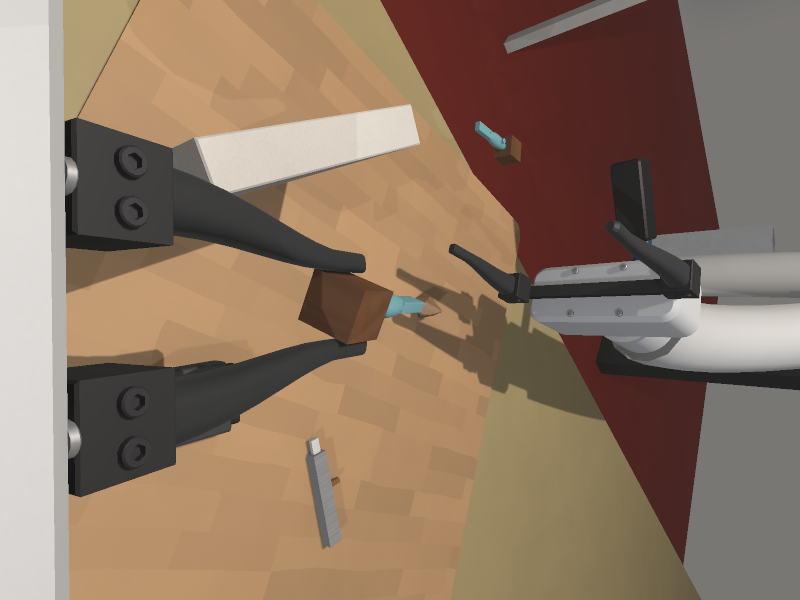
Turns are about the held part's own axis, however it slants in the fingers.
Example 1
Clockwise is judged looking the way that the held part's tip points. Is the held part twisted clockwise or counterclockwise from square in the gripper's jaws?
Clockwise
